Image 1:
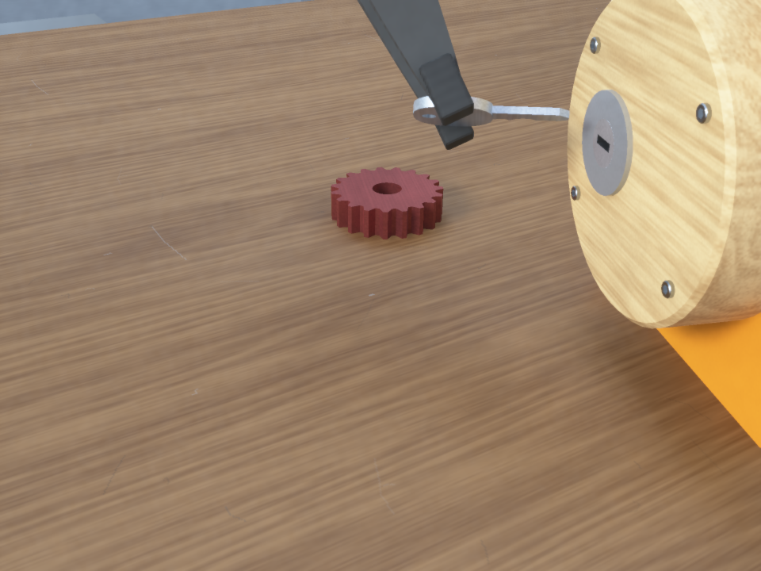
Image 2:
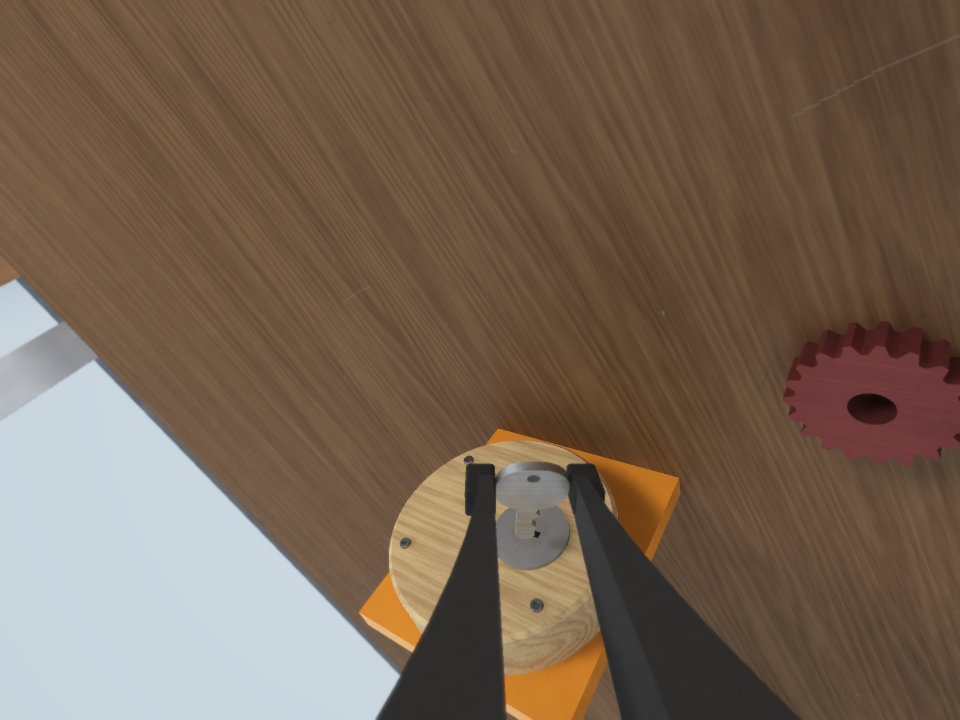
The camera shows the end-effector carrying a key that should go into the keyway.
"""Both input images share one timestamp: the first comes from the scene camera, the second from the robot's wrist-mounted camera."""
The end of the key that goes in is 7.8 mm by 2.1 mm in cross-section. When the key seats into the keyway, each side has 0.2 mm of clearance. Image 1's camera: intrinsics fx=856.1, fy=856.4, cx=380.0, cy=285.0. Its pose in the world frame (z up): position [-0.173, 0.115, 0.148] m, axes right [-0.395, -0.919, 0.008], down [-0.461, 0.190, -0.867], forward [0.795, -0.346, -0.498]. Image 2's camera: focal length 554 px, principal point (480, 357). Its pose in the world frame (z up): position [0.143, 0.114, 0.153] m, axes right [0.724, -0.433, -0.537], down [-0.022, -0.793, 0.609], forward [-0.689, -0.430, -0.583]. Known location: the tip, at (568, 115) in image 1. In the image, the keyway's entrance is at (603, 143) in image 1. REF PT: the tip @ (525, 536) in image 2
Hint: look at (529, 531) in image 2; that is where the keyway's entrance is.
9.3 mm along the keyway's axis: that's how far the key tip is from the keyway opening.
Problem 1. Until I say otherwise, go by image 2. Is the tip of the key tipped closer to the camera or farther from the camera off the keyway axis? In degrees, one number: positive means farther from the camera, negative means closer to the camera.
13
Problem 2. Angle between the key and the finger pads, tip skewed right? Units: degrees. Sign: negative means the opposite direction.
0
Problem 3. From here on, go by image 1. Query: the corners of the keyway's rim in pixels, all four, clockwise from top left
(598, 134), (610, 144), (608, 152), (596, 142)
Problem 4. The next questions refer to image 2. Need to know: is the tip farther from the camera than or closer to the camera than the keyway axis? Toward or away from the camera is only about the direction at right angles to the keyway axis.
closer
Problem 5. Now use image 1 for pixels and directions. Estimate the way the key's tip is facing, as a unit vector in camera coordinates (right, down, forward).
[0.99, 0.06, -0.11]
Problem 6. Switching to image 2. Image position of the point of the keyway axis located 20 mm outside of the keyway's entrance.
(517, 497)
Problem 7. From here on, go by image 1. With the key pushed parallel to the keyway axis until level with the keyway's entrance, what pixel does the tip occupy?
(600, 113)
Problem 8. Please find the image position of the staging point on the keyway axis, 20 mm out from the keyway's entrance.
(535, 147)
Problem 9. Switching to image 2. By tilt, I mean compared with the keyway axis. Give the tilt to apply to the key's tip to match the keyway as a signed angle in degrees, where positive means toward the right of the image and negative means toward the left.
+13°
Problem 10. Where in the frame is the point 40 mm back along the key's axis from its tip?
(533, 473)
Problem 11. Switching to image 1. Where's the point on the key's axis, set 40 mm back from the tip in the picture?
(426, 110)
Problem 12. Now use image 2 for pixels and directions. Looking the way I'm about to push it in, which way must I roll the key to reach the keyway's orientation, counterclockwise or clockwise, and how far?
Clockwise, 33°.
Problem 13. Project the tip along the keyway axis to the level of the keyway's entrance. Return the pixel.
(531, 551)
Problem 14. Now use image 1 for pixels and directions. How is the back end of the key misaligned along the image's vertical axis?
Tilted up
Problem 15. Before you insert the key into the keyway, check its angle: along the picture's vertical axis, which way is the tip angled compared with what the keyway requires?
Down
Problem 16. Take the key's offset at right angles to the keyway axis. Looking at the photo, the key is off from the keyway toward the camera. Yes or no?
No
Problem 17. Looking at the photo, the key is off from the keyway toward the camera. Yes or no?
No
